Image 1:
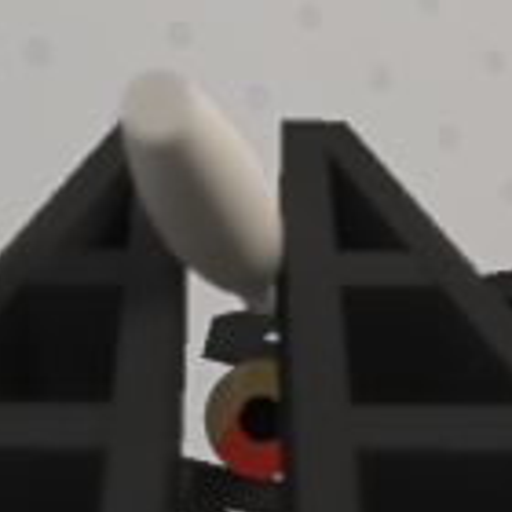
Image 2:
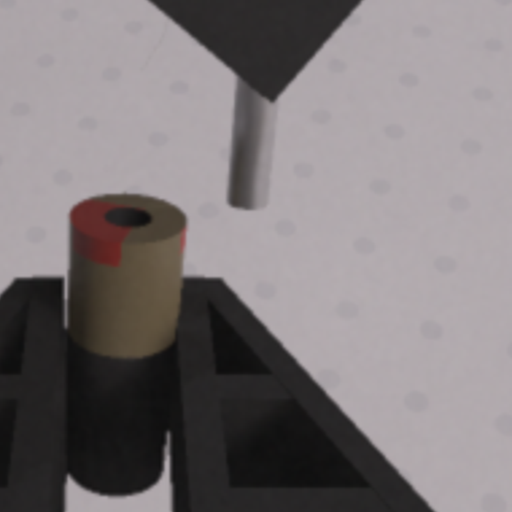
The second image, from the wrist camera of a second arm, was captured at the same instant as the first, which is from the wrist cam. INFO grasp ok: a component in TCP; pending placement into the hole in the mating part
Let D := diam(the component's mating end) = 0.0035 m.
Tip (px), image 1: [262, 294]
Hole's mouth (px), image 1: [262, 418]
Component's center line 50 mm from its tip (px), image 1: [181, 148]
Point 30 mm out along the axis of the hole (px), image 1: [274, 402]
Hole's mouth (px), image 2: [128, 217]
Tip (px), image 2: [247, 203]
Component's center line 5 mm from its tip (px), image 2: [252, 142]
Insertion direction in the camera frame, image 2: [-0.05, 0.81, 0.58]
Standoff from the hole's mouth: 0.5 mm
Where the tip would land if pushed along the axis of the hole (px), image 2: [246, 209]
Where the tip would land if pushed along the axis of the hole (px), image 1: [262, 294]

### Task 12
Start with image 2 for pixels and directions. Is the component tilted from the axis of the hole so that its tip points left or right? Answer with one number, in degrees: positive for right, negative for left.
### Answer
2

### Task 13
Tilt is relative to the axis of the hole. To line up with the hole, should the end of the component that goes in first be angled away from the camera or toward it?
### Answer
away

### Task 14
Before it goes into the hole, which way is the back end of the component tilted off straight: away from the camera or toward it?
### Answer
The back end is tilted 5° away from the camera.

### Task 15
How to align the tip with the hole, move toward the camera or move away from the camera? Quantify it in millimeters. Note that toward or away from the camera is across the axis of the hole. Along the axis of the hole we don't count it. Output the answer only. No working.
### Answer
Toward, 3.5 mm

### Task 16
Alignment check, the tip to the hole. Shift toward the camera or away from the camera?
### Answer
Toward
